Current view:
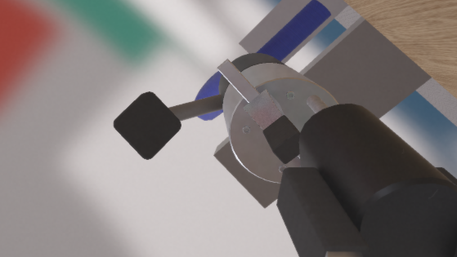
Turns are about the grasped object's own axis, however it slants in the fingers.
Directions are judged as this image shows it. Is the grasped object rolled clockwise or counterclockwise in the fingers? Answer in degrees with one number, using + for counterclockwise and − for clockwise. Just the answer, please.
14
